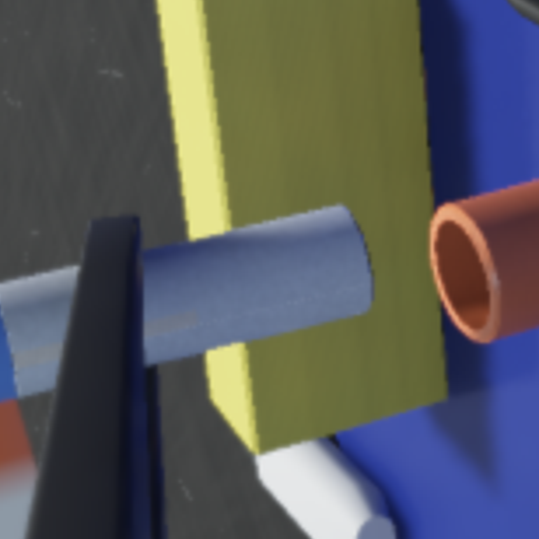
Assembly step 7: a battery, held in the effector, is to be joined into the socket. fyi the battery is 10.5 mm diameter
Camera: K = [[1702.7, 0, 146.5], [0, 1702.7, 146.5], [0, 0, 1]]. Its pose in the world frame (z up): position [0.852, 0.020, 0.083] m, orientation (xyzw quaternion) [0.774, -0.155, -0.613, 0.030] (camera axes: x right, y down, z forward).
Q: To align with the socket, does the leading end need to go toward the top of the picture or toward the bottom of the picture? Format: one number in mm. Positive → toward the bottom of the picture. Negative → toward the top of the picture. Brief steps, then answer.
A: Leading end at (354, 258), socket at (461, 275)
Gap along the axis ≈ 9.4 mm
Pushed straight in, it lands at (443, 233)
Its miss has a component of 44.7 px toward the top of the picture
Scale that way ≈ 10.47 px/mm
Offset = 44.7 / 10.47 = 4.3 mm
Answer: 4.3
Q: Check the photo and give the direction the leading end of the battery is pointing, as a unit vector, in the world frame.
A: [0.06, -0.04, -1.00]
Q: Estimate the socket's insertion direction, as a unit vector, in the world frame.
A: [0.00, 0.00, -1.00]
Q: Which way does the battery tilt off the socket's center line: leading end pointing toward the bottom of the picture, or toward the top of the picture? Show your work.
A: Leading end at (354, 258)
30 mm back along its center line: (49, 330)
If it were straight, that would be at (54, 341)
The difference has a component of 12.1 px toward the top of the picture
At about 10.98 px/mm, that's 12.1 / 10.98 = 1.1 mm
Its rear end leans asin(1.1 / 30) = 2° that way, so its leading end points toward the bottom of the picture
Answer: Down
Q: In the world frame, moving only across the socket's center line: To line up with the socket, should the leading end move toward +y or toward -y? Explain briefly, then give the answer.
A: Move toward the bottom of the picture ≈ 4.3 mm, along [-0.04, -1.00, 0.00]
Move away from the viewer ≈ -1.4 mm, along [-1.00, 0.04, 0.00]
y: 4.3 × -1.0 + -1.4 × 0.04 = -4.4 mm
Answer: -y
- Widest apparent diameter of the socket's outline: 115 px
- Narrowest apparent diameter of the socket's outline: 45 px
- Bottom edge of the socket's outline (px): (478, 330)
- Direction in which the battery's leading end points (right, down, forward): [0.96, -0.21, 0.19]
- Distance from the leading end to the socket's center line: 4.5 mm
